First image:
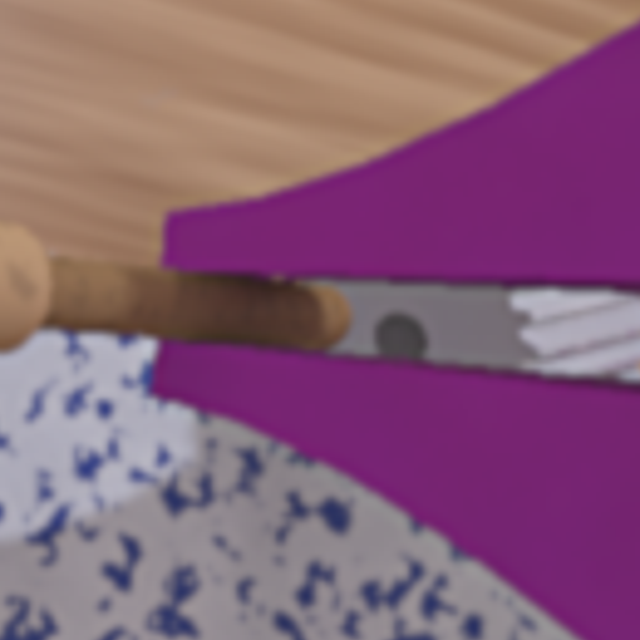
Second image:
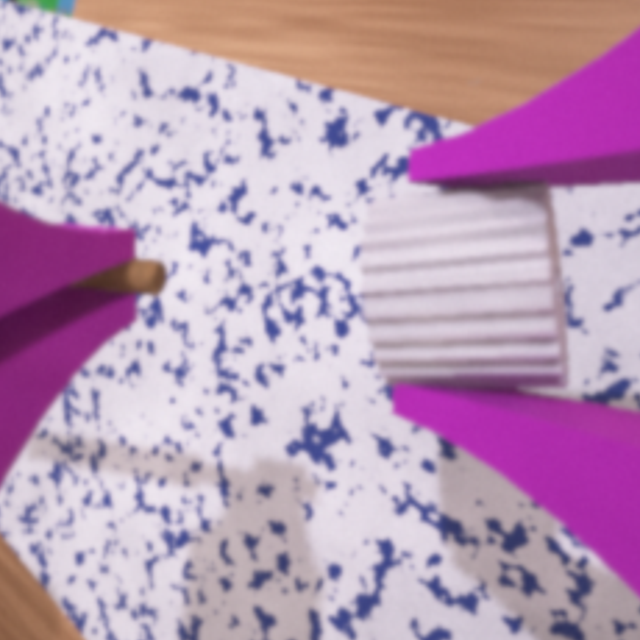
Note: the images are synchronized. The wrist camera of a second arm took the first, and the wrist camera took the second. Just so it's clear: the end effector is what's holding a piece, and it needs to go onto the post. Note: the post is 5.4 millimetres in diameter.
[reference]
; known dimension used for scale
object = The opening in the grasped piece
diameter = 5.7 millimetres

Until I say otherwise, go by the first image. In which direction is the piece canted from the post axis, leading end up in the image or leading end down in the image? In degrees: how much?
11 degrees down
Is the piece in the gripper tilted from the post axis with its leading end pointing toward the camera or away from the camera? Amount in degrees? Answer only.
4 degrees away
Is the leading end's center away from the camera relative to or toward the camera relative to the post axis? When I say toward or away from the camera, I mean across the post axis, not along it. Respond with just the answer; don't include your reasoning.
Away
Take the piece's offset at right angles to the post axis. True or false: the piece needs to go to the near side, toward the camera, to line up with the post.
True
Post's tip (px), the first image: [322, 317]
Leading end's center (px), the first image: [399, 340]
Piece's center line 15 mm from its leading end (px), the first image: [491, 319]
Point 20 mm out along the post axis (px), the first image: [458, 330]
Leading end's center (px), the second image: [387, 292]
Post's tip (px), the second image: [160, 278]
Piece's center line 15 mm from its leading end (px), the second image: [508, 284]
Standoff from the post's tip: 30 mm
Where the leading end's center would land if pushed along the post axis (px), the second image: [189, 272]
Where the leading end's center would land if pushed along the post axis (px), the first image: [205, 324]
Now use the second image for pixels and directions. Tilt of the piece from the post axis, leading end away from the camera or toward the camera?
Away
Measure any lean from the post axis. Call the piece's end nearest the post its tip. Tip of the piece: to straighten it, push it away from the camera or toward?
Toward
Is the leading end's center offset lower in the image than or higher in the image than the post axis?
Higher
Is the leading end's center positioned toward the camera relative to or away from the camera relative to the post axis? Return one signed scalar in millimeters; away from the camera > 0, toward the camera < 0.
+11
